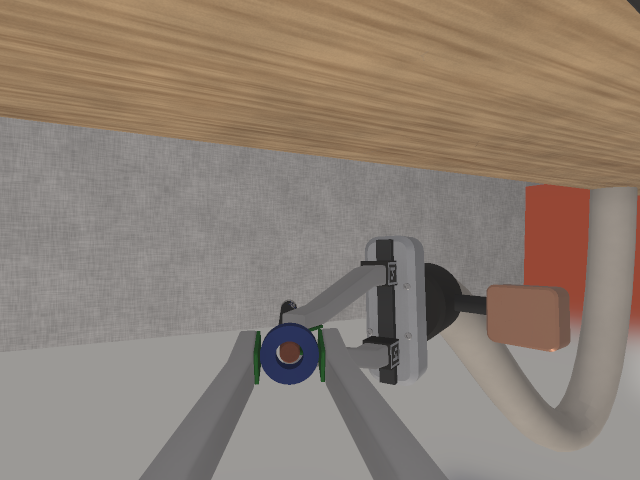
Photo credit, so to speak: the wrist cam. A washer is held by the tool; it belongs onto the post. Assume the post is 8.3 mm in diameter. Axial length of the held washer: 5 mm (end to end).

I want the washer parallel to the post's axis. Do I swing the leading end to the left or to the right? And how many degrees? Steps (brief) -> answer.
Leading end at x=289, y=350
10 mm back along its center line: x=289, y=359
If it were straight, that would be at x=289, y=357
The difference has a component of 0.8 px to the left
At about 2.77 px/mm, that's 0.8 / 2.77 = 0.3 mm
Its rear end leans asin(0.3 / 10) = 2° that way, so its leading end points to the right
Answer: Left, 2 degrees

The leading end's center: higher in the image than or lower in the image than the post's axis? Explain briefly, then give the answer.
Leading end at x=289, y=350, post at x=289, y=352
Gap along the axis ≈ 2.8 mm
Pushed straight on, it lands at x=289, y=348
Its miss has a component of 3.8 px toward the top of the picture
Scale that way ≈ 2.55 px/mm
Offset = 3.8 / 2.55 = 1.5 mm
Answer: Higher

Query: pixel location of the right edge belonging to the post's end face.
x=298, y=352

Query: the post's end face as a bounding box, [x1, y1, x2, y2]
[280, 343, 298, 361]

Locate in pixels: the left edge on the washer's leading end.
x=261, y=350

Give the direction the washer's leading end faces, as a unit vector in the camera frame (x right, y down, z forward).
[-0.04, -0.01, 1.00]
